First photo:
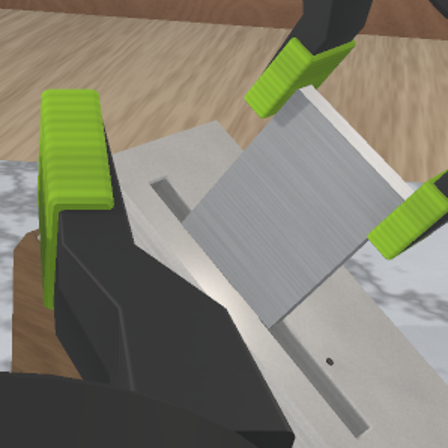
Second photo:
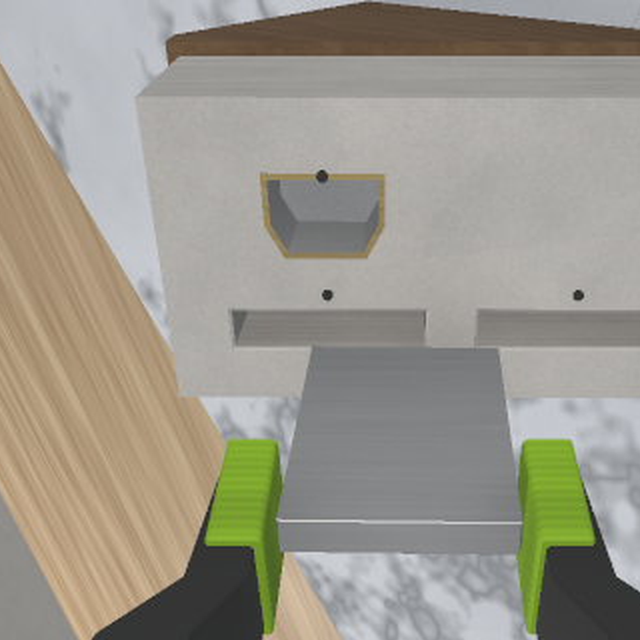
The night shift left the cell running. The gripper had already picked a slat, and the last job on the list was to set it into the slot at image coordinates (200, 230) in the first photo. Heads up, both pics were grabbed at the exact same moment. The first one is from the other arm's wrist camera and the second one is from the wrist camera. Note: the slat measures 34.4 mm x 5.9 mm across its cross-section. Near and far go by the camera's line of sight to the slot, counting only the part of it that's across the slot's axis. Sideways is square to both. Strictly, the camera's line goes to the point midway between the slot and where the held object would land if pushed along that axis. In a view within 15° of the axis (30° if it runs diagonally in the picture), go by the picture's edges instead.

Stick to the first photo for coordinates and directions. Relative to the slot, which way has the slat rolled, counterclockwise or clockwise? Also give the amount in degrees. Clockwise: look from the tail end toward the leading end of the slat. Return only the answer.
0°
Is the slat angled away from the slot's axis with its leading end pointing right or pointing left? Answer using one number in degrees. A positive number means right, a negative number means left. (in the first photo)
1
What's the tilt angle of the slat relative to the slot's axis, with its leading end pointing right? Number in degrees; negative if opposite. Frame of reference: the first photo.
1
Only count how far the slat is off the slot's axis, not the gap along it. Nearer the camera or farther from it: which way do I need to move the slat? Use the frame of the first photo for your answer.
Farther from it.
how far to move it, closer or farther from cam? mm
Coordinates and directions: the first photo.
farther, 8 mm
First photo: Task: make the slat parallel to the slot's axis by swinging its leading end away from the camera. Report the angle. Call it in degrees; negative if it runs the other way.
-1
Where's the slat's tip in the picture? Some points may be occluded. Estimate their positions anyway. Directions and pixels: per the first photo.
[229, 271]
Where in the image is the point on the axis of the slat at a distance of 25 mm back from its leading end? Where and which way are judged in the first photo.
[286, 213]
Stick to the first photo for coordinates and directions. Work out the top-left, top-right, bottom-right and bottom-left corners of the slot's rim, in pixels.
[150, 183], [166, 177], [251, 280], [235, 288]
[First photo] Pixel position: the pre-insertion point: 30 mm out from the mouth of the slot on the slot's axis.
[266, 160]
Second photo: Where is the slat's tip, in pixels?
[405, 360]
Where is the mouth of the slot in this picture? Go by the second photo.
[329, 330]
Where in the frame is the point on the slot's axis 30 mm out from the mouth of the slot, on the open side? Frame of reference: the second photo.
[316, 410]
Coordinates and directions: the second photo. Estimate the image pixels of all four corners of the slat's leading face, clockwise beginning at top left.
[312, 345], [498, 347], [496, 375], [313, 373]
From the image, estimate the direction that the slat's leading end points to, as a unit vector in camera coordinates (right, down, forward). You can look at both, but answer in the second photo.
[0.02, -0.58, 0.81]
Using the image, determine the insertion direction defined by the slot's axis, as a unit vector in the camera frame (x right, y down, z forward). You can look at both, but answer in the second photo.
[0.00, -0.56, 0.83]
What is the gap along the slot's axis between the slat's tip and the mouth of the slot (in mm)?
3
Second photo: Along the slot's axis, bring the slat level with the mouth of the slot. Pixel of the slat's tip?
[405, 354]
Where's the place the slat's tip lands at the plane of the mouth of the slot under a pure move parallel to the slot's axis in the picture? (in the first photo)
[223, 278]
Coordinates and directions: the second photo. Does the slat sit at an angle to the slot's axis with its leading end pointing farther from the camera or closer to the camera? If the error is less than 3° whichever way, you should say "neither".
neither
